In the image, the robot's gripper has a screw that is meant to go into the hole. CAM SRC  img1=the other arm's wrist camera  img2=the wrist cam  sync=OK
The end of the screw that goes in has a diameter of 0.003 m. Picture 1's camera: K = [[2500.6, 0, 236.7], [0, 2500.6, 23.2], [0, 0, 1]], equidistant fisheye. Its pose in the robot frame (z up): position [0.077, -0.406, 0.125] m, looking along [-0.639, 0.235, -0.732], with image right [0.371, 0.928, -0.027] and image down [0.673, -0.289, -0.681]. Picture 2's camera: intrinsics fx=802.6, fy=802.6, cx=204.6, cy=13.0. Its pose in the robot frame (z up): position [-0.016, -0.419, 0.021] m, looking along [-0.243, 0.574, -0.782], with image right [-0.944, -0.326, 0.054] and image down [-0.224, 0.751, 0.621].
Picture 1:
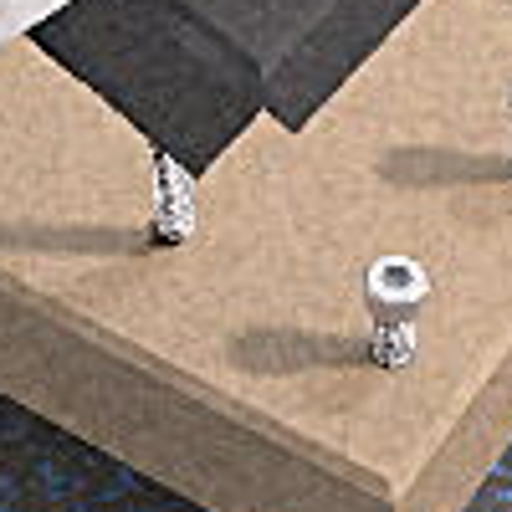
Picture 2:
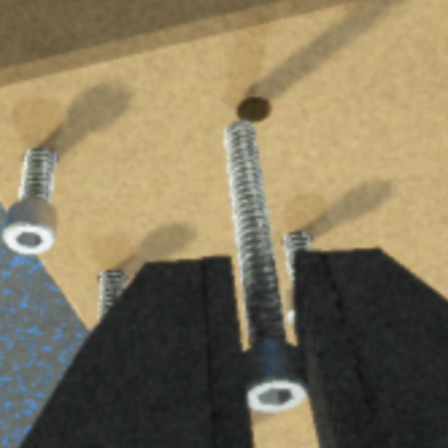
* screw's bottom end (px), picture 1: [176, 224]
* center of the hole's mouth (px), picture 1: [163, 232]
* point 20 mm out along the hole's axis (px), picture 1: [149, 65]
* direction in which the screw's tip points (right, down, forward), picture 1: [0.04, 0.68, 0.73]
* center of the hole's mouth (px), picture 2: [253, 110]
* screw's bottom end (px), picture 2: [239, 129]
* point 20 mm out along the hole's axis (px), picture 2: [280, 298]
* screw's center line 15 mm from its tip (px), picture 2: [258, 268]
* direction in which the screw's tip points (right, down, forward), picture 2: [-0.06, -0.61, 0.79]
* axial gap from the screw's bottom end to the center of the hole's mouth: 2.3 mm
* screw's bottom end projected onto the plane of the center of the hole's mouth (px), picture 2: [237, 112]
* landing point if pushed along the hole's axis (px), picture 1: [177, 242]

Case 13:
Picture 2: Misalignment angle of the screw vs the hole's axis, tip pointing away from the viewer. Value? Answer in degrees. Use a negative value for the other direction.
1

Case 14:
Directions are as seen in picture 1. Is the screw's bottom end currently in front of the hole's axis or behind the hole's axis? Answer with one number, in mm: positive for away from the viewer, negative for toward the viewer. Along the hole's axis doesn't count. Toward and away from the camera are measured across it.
-1.1
